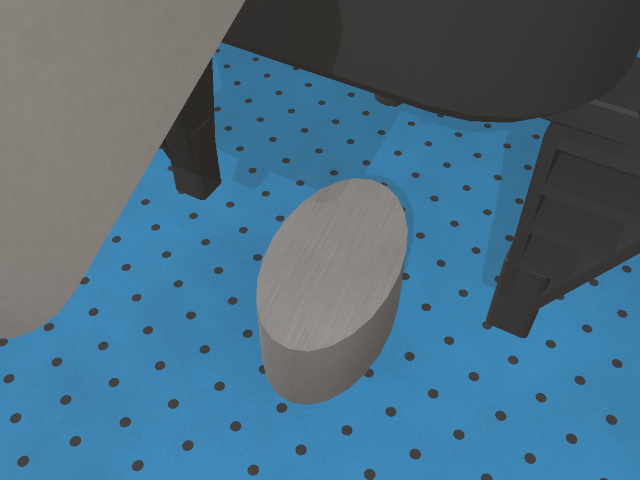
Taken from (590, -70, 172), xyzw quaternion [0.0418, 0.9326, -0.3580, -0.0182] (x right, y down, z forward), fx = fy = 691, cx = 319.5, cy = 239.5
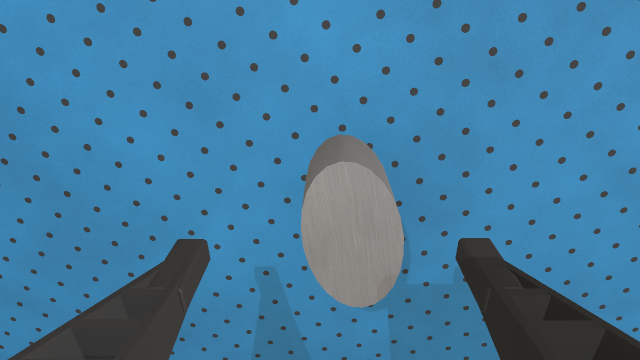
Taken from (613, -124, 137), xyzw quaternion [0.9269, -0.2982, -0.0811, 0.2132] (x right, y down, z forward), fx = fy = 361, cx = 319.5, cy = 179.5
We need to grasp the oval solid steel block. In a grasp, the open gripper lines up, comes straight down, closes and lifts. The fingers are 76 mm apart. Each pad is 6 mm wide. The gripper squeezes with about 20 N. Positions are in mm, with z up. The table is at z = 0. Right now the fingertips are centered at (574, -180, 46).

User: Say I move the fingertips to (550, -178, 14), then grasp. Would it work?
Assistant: No

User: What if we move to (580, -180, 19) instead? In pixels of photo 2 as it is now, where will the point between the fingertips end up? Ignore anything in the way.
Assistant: (343, 196)

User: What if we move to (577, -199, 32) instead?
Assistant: (368, 255)

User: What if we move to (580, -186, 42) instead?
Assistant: (357, 243)
